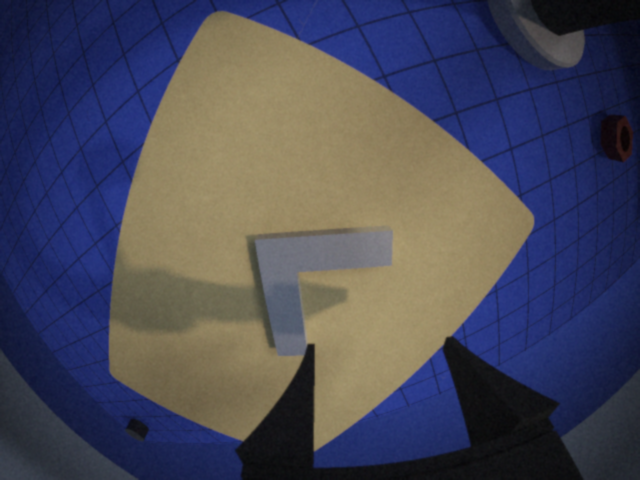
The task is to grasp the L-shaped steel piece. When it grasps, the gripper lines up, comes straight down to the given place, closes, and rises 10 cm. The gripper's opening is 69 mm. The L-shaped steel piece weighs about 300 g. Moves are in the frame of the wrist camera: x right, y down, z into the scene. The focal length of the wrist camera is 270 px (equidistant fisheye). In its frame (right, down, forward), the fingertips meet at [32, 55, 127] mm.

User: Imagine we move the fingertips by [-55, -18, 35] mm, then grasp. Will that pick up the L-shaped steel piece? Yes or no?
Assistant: No

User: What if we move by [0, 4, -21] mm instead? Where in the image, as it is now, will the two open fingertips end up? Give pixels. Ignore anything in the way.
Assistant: [314, 376] and [461, 364]

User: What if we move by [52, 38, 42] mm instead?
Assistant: [390, 372] and [474, 361]

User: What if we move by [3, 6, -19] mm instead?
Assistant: [321, 378] and [463, 366]

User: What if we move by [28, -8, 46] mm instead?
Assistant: [359, 311] and [453, 306]
